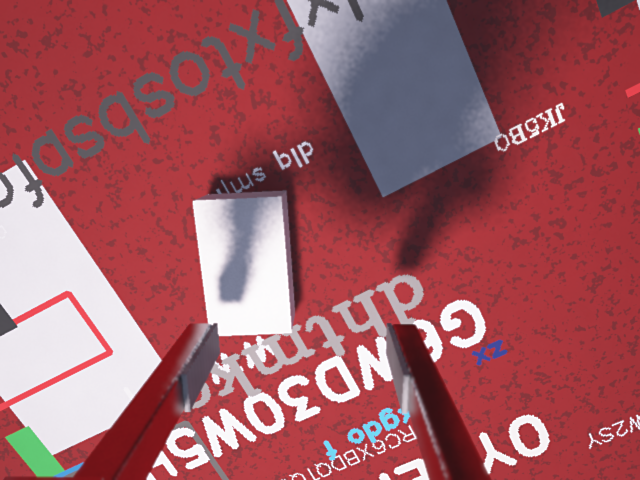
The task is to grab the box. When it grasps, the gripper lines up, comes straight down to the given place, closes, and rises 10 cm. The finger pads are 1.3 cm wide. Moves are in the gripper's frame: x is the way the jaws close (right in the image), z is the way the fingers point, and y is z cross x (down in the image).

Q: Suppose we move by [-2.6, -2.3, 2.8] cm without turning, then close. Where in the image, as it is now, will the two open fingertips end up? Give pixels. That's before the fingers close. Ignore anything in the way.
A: [175, 259] and [320, 259]

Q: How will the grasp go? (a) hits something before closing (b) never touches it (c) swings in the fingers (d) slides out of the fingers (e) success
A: e

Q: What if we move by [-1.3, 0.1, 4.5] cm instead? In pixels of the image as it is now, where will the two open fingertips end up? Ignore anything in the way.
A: [217, 296] and [347, 296]

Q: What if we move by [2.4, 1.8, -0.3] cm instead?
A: [279, 384] and [446, 385]

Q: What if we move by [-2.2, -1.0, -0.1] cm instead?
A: [159, 315] and [328, 315]

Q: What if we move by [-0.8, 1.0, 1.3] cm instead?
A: [209, 343] and [361, 343]
